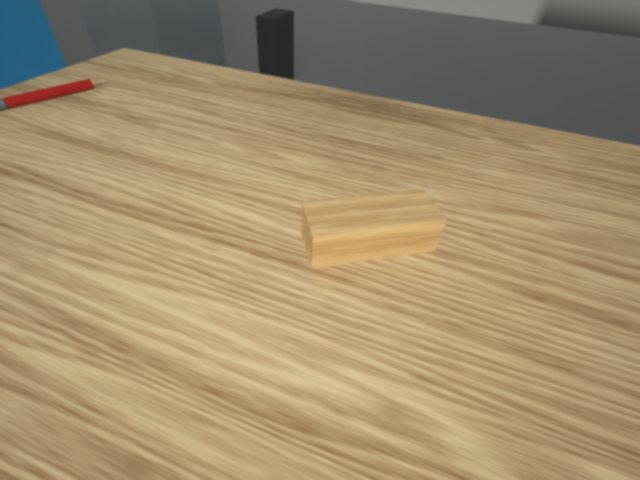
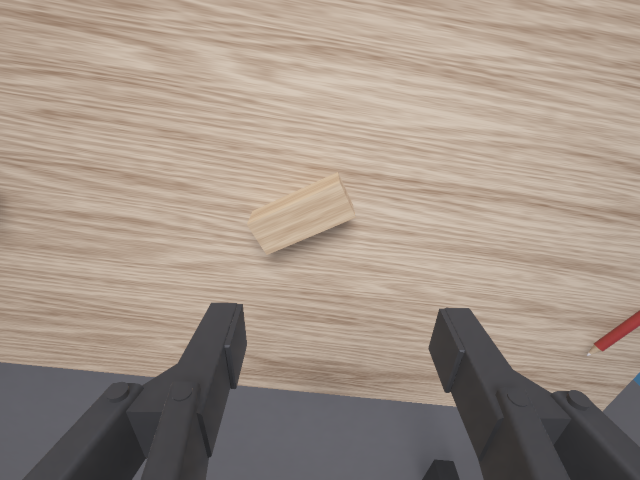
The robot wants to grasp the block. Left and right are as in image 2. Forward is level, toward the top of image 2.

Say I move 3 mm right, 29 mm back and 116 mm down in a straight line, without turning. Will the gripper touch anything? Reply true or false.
false
